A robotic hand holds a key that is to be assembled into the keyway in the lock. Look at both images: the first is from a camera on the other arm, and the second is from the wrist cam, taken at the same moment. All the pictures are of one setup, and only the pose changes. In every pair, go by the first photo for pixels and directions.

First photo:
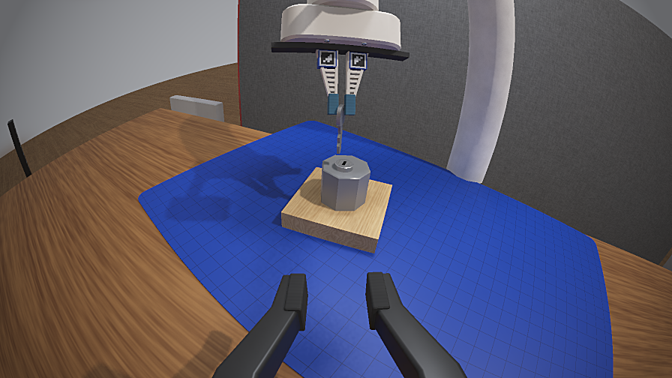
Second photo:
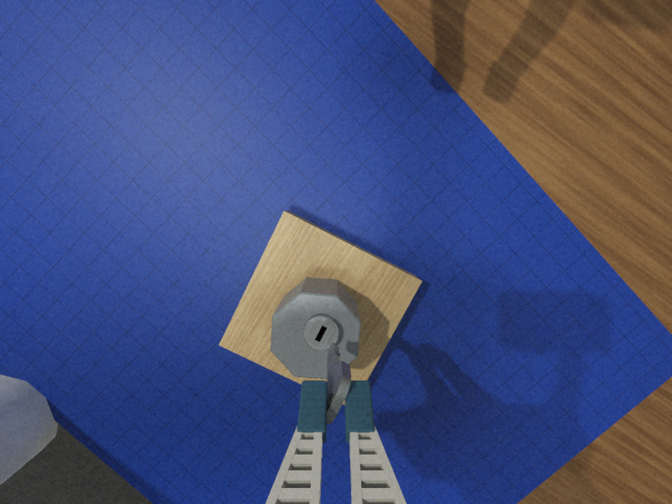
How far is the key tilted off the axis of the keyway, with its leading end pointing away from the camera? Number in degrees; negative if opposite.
0
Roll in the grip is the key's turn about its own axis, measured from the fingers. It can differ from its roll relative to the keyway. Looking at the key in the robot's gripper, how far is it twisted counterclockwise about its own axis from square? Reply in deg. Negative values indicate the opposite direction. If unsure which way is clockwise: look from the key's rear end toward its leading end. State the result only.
-26
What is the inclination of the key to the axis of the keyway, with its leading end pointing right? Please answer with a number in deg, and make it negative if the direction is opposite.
1
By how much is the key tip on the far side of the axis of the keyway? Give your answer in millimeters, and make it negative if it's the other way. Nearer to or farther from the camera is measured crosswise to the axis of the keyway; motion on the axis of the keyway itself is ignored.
0.5
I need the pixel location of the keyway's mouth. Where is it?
(344, 163)
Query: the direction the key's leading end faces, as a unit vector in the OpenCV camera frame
[-0.06, 0.83, 0.56]

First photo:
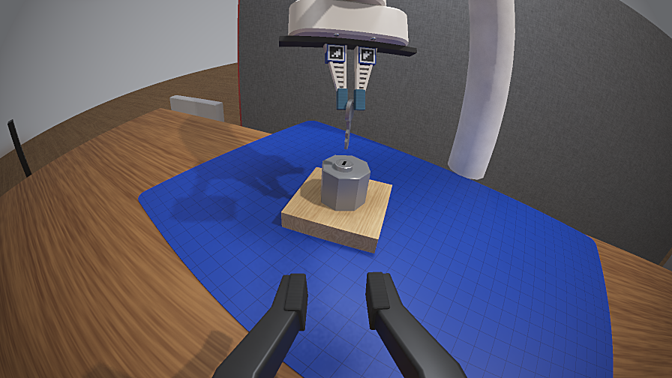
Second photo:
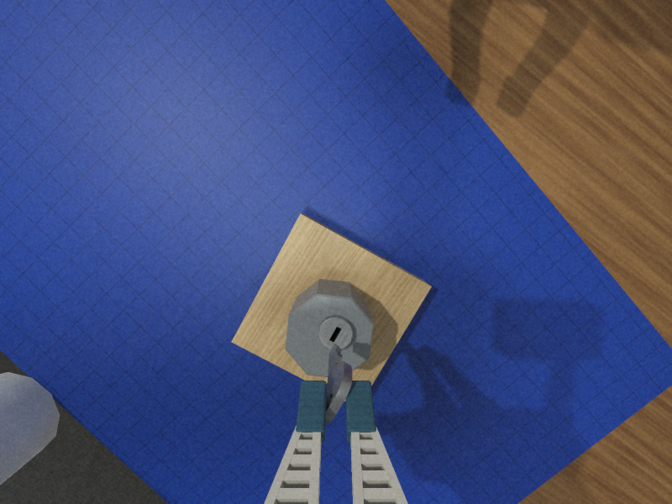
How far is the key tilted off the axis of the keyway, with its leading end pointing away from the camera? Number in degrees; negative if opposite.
0
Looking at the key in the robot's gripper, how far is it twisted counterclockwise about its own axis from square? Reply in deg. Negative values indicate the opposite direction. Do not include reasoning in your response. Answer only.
-29
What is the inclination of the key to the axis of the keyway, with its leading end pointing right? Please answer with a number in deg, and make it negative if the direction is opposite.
0
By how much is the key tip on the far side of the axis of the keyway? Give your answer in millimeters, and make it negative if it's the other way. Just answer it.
0.0
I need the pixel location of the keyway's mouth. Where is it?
(344, 163)
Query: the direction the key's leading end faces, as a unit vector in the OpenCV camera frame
[-0.08, 0.82, 0.57]

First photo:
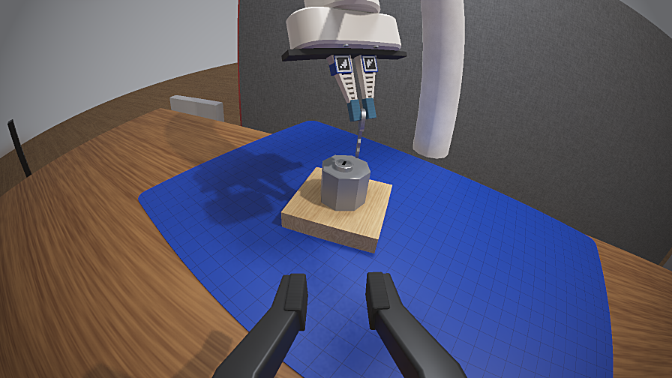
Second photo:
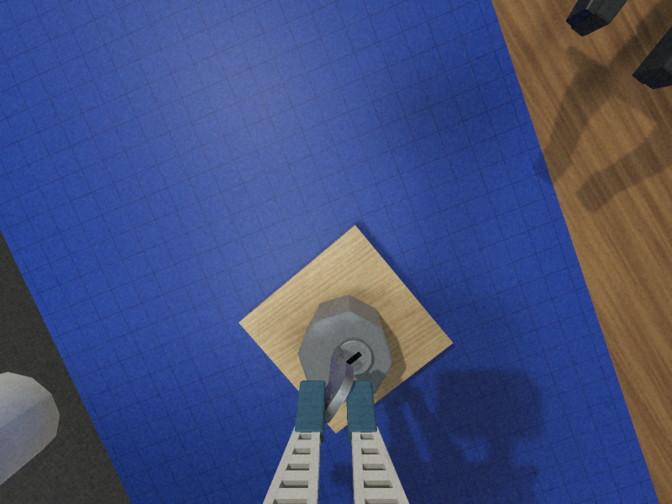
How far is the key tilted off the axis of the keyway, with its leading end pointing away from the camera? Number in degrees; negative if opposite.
0
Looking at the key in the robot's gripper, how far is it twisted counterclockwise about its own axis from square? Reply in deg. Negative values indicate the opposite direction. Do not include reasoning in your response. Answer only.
-32
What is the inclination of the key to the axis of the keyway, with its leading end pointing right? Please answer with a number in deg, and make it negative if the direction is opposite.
0
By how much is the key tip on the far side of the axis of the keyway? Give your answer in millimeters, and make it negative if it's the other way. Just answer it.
-1.4
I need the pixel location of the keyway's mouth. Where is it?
(344, 163)
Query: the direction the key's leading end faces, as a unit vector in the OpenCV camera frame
[-0.08, 0.82, 0.56]

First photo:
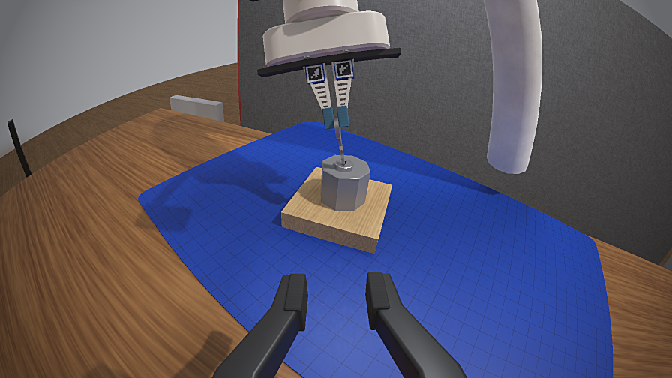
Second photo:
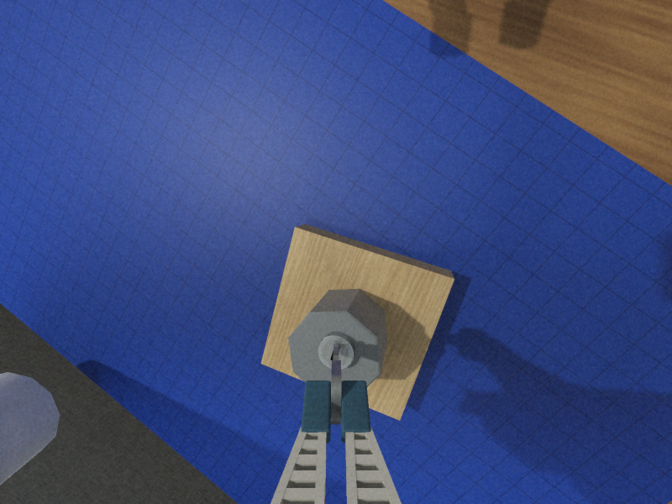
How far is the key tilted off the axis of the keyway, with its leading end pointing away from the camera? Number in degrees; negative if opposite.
4
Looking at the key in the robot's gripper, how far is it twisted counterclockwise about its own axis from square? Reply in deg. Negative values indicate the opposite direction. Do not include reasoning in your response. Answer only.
-1
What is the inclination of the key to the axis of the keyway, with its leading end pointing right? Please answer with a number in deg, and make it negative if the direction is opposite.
13
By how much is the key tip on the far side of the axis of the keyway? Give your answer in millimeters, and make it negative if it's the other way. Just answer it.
-4.6
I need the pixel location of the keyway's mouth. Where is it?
(344, 163)
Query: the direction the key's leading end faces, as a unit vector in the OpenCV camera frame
[0.15, 0.78, 0.60]
